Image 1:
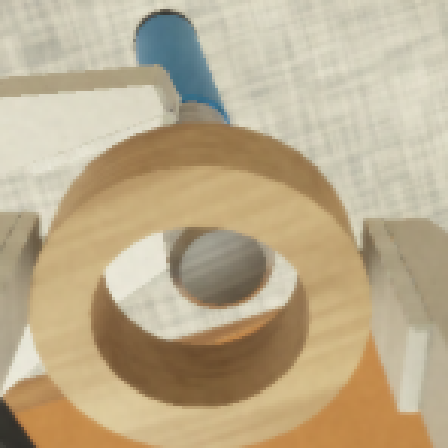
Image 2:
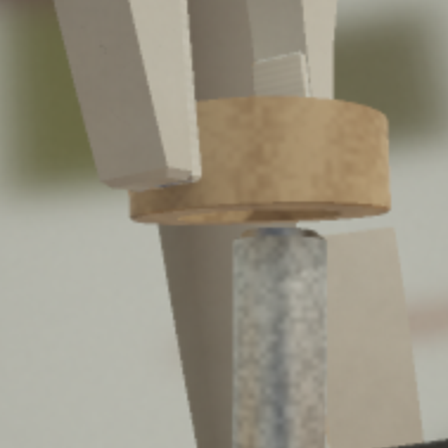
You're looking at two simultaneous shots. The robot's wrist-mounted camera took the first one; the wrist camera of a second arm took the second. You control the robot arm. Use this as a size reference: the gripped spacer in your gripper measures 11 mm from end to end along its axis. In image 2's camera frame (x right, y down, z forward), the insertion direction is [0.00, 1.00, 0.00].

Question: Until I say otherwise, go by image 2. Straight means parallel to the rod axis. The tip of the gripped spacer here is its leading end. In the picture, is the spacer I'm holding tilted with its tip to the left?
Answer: No
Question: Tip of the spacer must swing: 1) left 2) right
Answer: 1
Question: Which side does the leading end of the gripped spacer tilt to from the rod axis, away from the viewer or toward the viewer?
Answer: Away
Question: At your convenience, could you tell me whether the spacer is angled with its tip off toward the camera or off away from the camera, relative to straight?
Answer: Away
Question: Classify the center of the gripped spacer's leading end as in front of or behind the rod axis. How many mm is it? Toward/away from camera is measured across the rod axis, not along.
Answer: In front, 1.7 mm
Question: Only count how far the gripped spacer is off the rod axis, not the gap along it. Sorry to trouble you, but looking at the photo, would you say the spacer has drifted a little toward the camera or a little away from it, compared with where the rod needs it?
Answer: toward
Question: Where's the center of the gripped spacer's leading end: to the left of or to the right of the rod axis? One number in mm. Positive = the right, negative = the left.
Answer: -2.4
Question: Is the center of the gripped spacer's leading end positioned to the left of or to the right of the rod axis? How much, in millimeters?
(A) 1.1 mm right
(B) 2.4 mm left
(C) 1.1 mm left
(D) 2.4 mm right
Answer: B
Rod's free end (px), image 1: [223, 268]
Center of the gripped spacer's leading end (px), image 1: [200, 264]
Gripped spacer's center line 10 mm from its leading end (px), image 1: [199, 317]
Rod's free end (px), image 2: [280, 232]
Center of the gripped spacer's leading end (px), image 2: [260, 216]
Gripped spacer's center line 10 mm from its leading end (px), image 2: [257, 134]
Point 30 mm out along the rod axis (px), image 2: [279, 9]
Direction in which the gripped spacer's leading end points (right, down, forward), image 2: [0.03, 0.99, 0.10]
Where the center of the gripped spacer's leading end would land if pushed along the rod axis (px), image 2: [260, 230]
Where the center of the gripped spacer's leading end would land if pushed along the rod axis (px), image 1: [199, 256]
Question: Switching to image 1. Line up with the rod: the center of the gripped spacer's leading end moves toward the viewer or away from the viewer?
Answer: Away
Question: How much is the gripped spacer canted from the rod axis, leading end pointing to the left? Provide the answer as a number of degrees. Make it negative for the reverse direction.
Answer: -6
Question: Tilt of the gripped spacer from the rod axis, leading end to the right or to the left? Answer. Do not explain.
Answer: Right
